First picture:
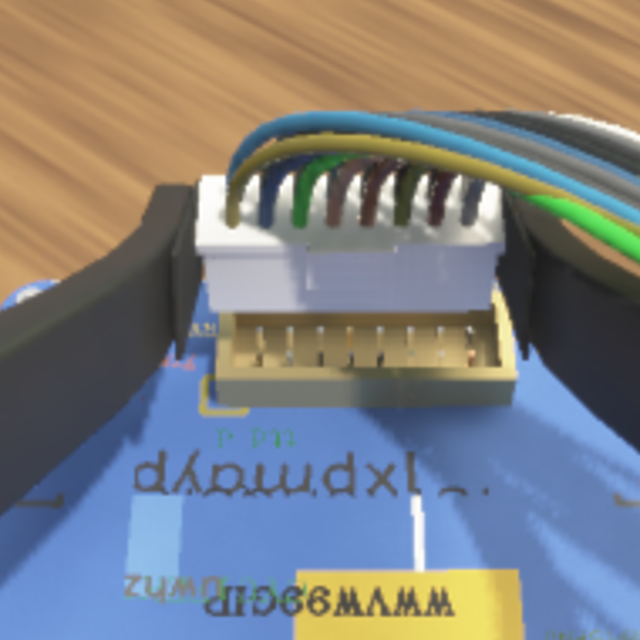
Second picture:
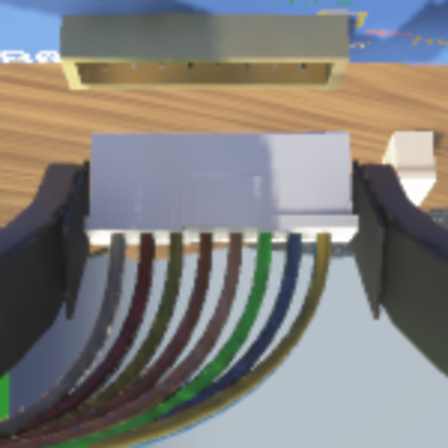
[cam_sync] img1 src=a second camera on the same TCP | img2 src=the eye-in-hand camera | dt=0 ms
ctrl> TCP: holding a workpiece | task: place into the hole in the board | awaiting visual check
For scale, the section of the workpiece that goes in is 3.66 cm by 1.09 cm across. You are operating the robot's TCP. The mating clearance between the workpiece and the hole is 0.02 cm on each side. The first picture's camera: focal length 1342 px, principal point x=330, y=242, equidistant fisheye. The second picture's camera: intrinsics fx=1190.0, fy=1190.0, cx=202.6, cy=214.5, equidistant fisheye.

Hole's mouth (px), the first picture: x=365, y=334
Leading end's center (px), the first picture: x=349, y=280
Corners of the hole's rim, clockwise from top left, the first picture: x=233, y=302, x=495, y=302, x=501, y=367, x=230, y=367
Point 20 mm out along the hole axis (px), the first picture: x=368, y=239
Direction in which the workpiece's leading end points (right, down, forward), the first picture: [0.01, 0.66, 0.76]
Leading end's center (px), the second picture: x=220, y=141
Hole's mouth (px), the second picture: x=204, y=73
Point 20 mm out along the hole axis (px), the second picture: x=204, y=208
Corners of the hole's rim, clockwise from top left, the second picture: x=74, y=62, x=334, y=62, x=326, y=85, x=82, y=85
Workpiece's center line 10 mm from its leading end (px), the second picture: x=220, y=208
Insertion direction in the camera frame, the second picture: [0.00, -0.98, 0.18]
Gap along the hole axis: 10 mm
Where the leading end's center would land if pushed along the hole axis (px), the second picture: x=219, y=77
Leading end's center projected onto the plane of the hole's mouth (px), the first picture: x=349, y=324
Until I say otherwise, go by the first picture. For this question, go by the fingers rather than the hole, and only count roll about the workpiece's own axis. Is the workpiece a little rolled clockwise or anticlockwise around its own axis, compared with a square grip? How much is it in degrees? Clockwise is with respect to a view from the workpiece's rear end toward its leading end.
0.0°
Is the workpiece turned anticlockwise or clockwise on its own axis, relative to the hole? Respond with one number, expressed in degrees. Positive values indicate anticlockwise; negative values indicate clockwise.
0.0
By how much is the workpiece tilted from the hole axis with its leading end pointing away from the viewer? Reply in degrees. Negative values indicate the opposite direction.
0.0
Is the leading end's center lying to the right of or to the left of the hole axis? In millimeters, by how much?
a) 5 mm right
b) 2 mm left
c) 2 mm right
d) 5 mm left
b
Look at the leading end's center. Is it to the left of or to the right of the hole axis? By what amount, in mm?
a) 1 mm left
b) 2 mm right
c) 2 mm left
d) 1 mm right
c
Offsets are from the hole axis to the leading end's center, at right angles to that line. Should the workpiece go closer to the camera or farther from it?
Closer
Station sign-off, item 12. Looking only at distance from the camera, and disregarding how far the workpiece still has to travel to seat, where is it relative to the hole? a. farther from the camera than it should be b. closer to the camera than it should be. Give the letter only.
a
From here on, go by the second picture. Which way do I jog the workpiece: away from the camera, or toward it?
toward
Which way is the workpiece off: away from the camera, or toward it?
away
